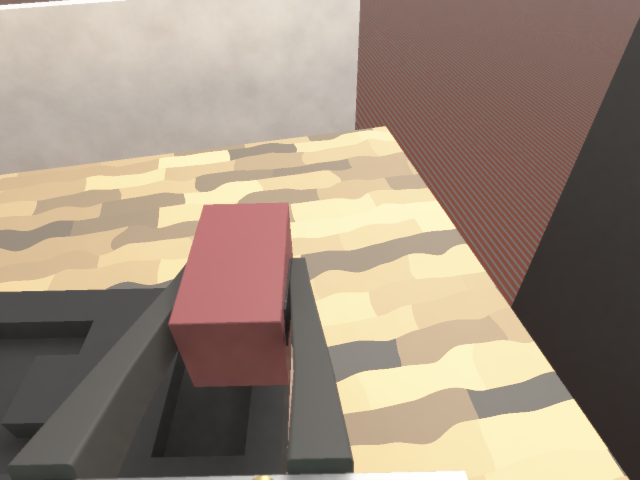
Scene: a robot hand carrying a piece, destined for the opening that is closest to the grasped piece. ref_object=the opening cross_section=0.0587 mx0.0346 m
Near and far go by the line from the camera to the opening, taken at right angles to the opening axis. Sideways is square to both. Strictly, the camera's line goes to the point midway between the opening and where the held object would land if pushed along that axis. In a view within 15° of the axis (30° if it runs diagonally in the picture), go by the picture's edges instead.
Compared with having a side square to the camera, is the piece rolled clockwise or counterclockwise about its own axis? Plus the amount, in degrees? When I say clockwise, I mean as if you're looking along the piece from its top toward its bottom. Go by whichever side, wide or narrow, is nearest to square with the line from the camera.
15° clockwise
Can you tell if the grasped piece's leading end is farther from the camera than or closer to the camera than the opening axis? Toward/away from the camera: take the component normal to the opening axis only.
Farther
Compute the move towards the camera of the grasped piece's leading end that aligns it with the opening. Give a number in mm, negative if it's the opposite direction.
+5
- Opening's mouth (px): (211, 383)
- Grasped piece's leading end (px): (250, 319)
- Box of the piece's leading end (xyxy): [194, 267, 293, 387]
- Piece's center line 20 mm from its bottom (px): (243, 286)
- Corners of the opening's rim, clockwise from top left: (184, 326), (258, 324), (244, 455), (150, 457)
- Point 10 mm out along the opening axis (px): (206, 370)
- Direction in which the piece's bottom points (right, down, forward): [0.02, 0.74, 0.68]
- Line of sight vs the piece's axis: 38°
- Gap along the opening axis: 26 mm
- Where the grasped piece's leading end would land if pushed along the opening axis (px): (257, 355)
